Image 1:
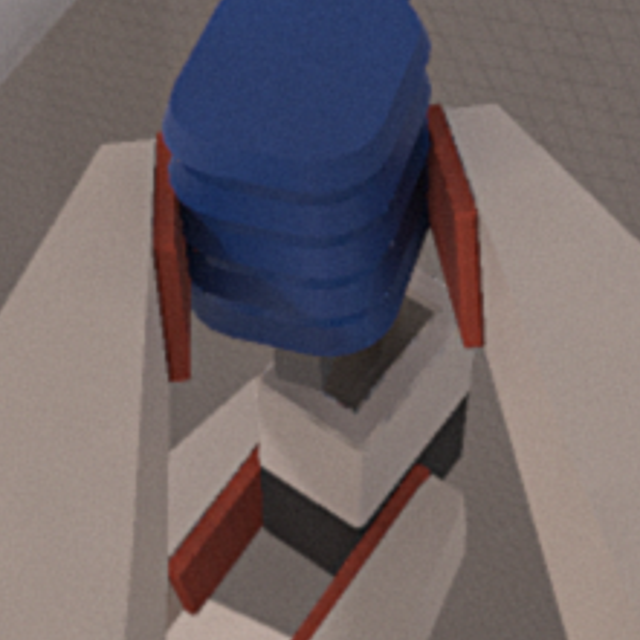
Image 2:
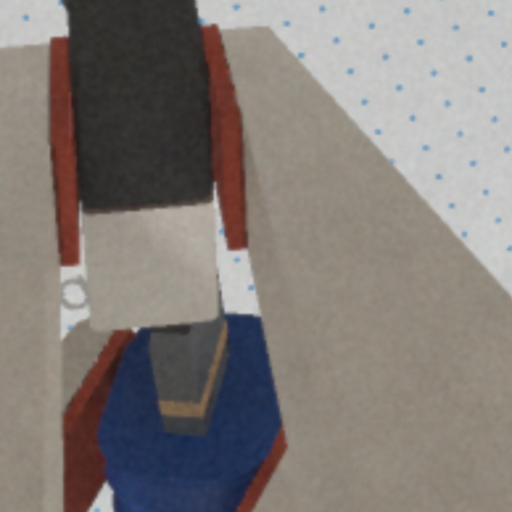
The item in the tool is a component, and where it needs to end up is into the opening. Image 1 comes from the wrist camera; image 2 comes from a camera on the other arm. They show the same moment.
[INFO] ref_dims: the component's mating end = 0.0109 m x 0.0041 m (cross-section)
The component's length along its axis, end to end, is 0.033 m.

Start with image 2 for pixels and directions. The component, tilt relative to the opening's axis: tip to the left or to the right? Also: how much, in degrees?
left, 5°
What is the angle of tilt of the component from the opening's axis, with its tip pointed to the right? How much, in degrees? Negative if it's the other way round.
-5
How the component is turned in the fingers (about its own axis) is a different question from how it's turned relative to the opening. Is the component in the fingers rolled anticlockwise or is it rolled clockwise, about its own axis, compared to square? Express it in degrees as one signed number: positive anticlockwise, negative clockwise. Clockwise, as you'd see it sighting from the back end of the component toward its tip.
-23
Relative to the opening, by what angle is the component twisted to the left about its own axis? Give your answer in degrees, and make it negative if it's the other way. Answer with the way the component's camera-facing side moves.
19
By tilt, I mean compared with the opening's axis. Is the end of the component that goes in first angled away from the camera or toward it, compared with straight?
toward
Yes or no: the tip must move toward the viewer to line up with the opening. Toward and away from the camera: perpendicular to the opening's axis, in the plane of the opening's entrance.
no
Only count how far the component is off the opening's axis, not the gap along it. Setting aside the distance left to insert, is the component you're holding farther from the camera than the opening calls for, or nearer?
Nearer
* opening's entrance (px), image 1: [369, 341]
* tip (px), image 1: [320, 343]
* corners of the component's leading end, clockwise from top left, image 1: [317, 297], [356, 305], [322, 391], [282, 381]
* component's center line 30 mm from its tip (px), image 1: [300, 94]
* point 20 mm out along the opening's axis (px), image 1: [374, 202]
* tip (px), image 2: [182, 296]
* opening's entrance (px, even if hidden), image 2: [148, 262]
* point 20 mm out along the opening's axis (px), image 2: [158, 418]
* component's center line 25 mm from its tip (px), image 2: [213, 476]
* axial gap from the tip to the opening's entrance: 0.15 cm
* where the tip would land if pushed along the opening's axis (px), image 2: [181, 284]
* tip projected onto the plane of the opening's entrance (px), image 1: [320, 352]
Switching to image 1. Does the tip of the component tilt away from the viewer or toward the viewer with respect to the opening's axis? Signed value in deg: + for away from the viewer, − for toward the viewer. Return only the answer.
-5
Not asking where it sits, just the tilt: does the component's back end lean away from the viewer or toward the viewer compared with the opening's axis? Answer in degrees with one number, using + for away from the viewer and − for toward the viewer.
5
